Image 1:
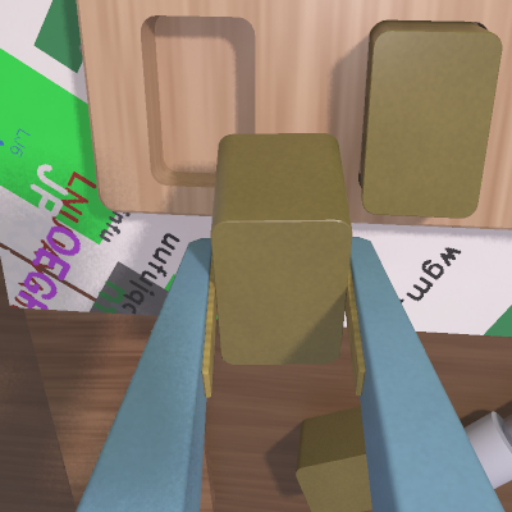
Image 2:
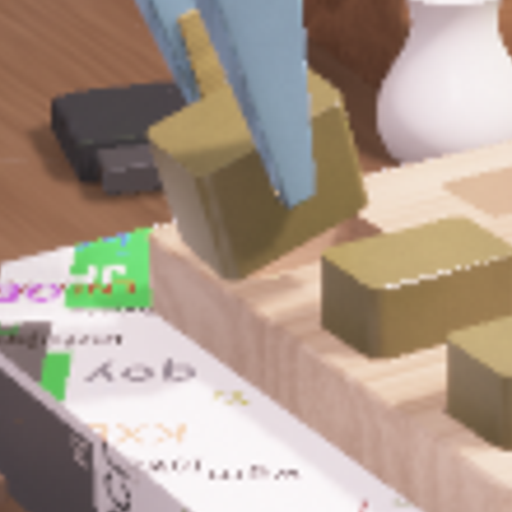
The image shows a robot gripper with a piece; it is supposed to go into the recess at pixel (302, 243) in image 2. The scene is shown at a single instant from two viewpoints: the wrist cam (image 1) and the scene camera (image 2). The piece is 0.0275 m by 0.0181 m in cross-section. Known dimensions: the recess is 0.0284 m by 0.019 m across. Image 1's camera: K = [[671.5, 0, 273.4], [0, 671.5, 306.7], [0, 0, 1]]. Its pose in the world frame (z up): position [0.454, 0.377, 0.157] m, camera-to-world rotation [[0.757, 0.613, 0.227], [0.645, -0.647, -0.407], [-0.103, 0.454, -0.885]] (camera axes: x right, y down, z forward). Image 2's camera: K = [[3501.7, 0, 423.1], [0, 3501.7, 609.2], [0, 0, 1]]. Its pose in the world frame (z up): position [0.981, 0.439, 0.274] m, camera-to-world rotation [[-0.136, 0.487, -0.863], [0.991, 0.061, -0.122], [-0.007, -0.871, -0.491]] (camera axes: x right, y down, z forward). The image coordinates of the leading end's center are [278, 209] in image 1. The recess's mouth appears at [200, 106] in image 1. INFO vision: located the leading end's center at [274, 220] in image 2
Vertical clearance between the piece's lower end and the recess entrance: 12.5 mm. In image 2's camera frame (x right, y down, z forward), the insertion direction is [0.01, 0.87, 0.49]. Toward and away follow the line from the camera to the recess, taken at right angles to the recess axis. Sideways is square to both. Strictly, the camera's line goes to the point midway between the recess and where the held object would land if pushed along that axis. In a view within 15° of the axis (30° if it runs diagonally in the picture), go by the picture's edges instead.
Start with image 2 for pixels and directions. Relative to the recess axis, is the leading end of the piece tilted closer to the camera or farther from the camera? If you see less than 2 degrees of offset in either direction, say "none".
Farther
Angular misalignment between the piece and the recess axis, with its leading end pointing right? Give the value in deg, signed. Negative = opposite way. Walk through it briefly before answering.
Leading end at [274, 220]
10 mm back along its center line: [260, 171]
If it were straight, that would be at [272, 162]
The difference has a component of 12.7 px left
At about 6.32 px/mm, that's 12.7 / 6.32 = 2.0 mm
Its rear end leans asin(2.0 / 10) = 12° that way, so its leading end points right
Final answer: 12
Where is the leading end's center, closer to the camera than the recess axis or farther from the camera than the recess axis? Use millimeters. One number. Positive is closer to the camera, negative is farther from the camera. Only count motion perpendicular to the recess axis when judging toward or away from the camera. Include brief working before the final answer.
Image 2: leading end at [274, 220], recess at [302, 243]
Image 1: leading end at [278, 209], recess at [200, 106]
Let g be the gap along the axis, d the offset away from image 2's camera, and s the offset to the right in image 2
s ≈ -4.4 mm
In image 2 it looks 3.7 mm out along the axis: 0.92 g + 0.4 d = 3.7
In image 1 it looks 19.9 mm across the axis (down is positive): -0.95 d - 0.31 s = 19.9
Solving: g = 12.5 mm, d = -19.5 mm
Final answer: 19.5
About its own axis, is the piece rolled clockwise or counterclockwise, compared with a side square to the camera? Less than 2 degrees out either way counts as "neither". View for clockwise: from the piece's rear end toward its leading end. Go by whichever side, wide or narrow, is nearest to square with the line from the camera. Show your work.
Across its leading end, its midline runs from [202, 261] to [345, 180]
Square to the camera, that would run from [191, 244] to [357, 196]
So it's rolled about 22° counterclockwise
Final answer: Counterclockwise
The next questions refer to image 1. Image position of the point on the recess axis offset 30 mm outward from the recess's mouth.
[154, 150]
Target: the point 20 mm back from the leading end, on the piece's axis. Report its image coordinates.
[280, 294]
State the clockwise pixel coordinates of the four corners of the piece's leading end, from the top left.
[217, 133], [340, 132], [329, 272], [226, 273]
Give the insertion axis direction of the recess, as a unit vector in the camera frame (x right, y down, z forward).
[0.10, -0.45, 0.88]
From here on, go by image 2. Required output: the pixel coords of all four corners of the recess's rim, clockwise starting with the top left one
[199, 242], [345, 206], [404, 244], [256, 281]
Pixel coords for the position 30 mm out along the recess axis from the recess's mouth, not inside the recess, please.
[297, 73]
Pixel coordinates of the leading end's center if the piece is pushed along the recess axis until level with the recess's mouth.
[276, 292]
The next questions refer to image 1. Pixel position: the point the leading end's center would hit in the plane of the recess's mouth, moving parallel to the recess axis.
[285, 186]
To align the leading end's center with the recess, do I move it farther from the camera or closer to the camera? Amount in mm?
Closer, 4.0 mm
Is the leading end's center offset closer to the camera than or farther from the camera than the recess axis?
Farther
